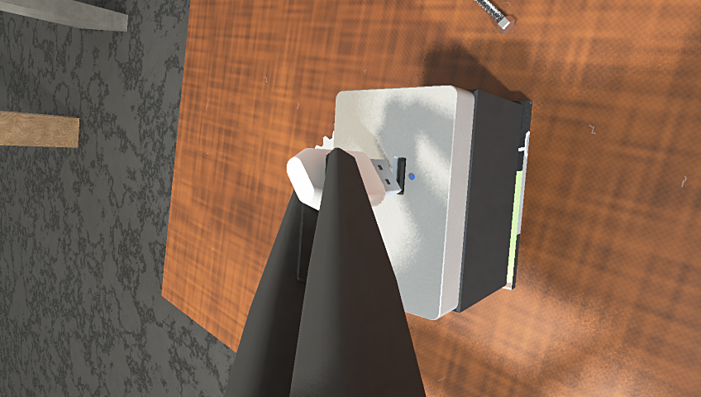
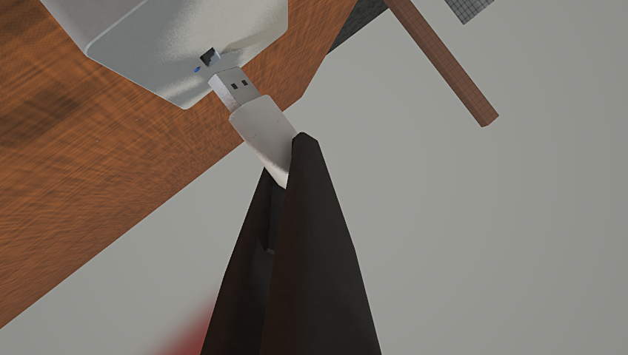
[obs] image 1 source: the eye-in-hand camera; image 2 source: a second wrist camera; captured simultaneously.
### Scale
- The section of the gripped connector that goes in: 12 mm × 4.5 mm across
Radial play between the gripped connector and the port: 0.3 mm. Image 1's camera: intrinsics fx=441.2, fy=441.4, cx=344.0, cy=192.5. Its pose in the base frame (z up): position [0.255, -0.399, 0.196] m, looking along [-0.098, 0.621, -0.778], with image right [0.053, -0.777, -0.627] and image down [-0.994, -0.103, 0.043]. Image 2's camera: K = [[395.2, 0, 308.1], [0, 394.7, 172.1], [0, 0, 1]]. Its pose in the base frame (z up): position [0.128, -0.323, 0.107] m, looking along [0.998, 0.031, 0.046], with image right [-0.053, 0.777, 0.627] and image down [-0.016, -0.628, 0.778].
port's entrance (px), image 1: [398, 175]
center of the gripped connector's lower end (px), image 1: [388, 178]
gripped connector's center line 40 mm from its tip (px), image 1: [305, 179]
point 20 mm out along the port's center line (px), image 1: [363, 176]
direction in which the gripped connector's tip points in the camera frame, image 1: [0.61, -0.04, 0.79]
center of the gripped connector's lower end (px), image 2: [223, 73]
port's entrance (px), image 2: [210, 58]
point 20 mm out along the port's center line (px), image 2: [253, 110]
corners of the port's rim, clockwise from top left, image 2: [199, 57], [213, 46], [221, 58], [208, 68]
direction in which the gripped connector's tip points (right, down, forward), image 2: [-0.61, -0.79, -0.05]
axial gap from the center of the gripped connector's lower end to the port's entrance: 6.1 mm
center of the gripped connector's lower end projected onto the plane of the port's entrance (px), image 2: [210, 57]
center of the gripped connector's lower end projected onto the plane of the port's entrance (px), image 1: [398, 177]
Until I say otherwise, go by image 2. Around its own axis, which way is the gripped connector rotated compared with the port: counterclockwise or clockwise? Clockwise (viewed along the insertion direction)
counterclockwise
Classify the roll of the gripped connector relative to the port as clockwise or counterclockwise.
counterclockwise
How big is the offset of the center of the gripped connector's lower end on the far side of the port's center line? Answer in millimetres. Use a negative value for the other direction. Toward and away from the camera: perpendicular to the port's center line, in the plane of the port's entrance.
-0.7
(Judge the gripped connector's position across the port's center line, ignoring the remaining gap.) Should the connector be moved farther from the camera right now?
Yes
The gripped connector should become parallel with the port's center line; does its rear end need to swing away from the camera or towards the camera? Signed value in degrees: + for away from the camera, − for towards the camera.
0
